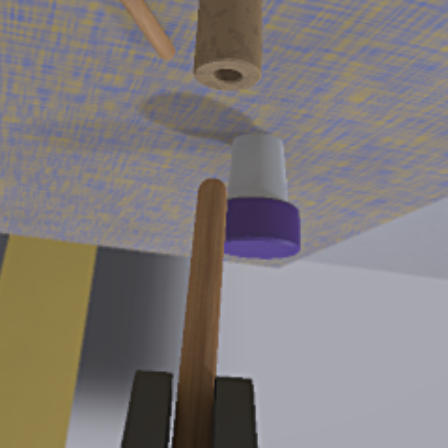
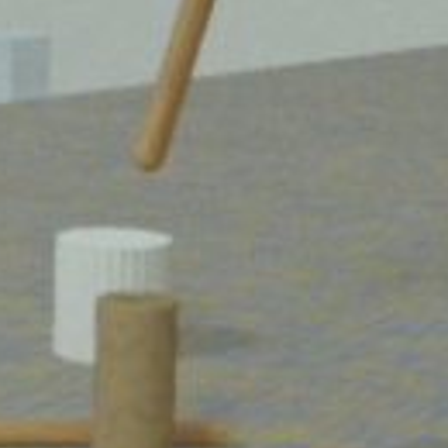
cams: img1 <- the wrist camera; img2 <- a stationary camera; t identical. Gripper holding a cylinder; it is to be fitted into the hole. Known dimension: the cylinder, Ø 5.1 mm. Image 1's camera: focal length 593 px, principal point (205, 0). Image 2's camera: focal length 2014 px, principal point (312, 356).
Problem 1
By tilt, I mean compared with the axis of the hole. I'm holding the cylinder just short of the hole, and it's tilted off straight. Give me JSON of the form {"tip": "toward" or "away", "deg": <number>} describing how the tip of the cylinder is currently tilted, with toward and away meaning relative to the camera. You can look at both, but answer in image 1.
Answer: {"tip": "away", "deg": 16}

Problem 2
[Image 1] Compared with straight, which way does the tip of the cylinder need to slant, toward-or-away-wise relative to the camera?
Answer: Toward the camera

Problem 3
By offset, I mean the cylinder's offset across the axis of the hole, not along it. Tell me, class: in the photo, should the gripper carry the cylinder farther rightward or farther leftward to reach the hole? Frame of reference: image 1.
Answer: It should carry it farther rightward.

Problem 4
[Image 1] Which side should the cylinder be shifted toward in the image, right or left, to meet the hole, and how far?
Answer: Right, 1.6 mm

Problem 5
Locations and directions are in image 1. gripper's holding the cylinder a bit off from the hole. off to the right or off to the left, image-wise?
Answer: to the left
